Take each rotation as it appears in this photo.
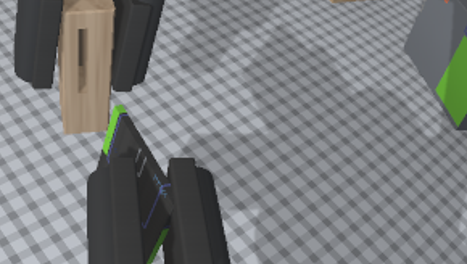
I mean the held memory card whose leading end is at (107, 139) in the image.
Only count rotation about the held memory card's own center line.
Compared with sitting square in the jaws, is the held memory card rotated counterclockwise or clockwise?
Clockwise
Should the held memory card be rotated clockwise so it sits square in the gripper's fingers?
No
